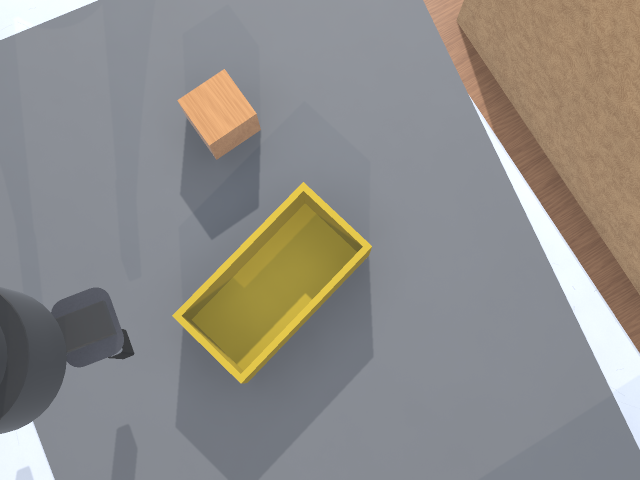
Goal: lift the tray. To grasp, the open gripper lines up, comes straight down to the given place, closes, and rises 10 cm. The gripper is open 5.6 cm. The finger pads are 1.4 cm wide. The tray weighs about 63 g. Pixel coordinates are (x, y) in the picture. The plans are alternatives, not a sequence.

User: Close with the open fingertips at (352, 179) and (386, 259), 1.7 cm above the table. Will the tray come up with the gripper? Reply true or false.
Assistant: false

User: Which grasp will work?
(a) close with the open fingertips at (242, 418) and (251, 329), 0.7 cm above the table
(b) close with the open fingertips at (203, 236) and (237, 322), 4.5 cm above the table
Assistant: (a)

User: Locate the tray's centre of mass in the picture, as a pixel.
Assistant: (275, 285)

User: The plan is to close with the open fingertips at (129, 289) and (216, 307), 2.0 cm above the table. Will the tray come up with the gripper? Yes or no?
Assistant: Yes

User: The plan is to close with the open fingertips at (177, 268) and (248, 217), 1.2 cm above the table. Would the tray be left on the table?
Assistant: Yes

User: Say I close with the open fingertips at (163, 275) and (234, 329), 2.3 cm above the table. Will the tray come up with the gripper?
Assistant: Yes.
